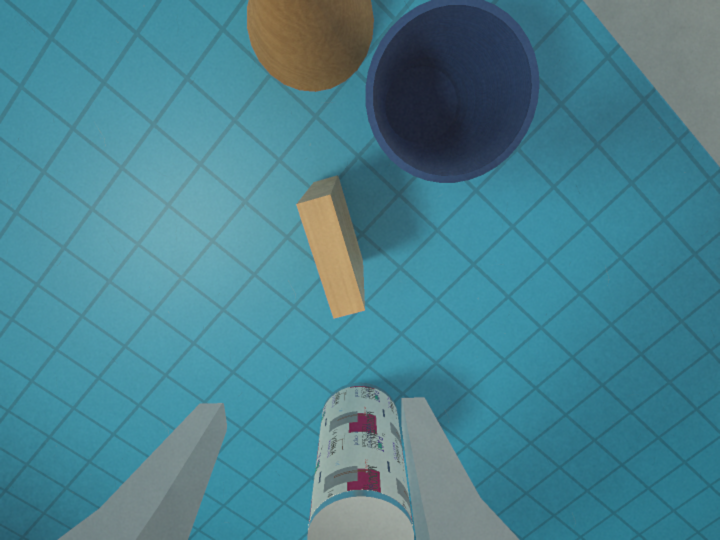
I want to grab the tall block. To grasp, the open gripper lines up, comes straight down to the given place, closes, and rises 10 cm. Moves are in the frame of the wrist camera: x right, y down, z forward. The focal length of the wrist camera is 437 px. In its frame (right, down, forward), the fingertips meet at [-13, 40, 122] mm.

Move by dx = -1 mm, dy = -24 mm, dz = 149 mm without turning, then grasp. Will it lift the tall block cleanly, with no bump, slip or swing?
Yes.
